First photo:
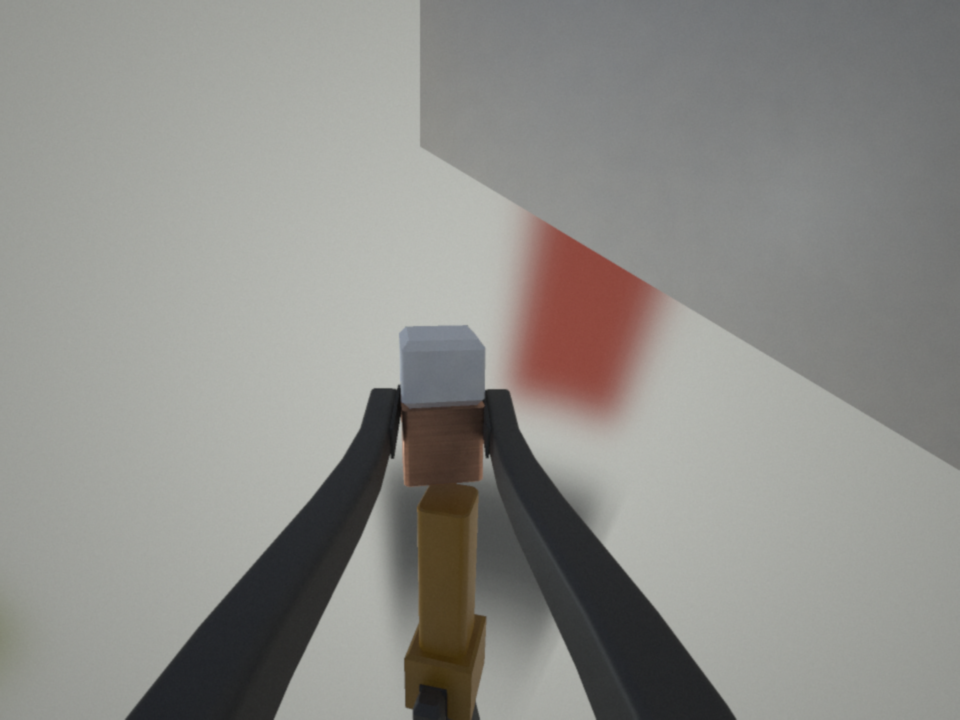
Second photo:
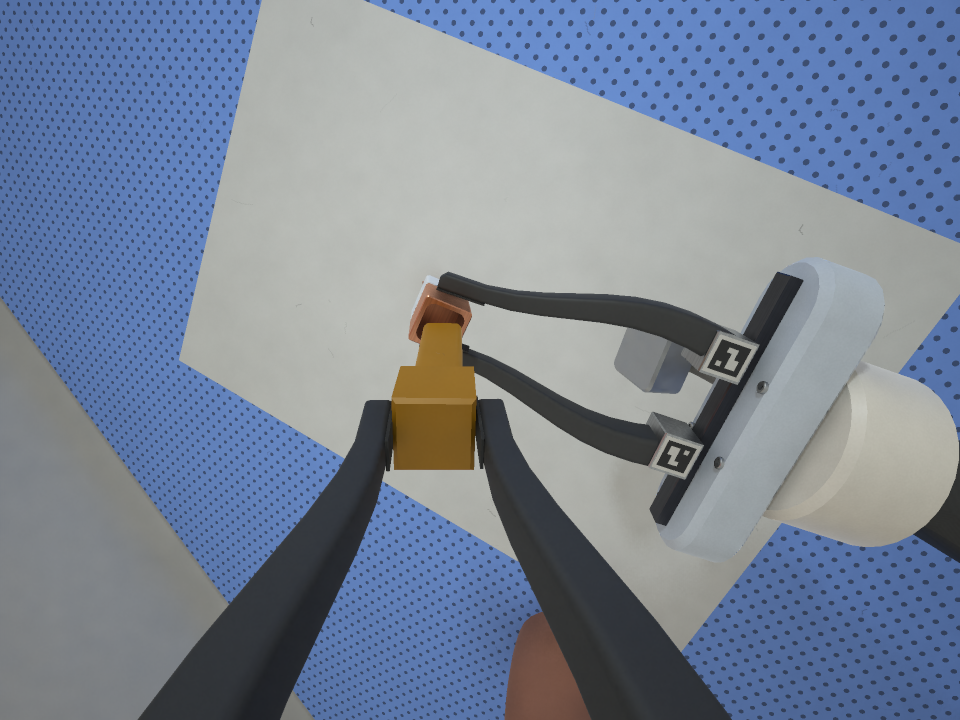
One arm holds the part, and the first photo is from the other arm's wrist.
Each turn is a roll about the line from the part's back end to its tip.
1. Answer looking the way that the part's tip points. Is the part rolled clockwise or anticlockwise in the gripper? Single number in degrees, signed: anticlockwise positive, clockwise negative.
0
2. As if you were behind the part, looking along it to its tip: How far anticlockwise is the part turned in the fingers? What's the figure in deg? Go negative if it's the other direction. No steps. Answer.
0
